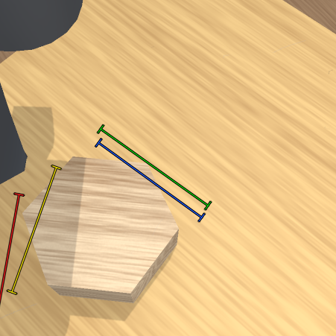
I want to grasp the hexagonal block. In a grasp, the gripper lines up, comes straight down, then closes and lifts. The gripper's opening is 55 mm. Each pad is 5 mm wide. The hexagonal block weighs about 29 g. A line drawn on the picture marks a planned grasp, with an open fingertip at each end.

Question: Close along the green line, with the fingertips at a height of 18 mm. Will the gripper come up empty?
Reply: Yes.
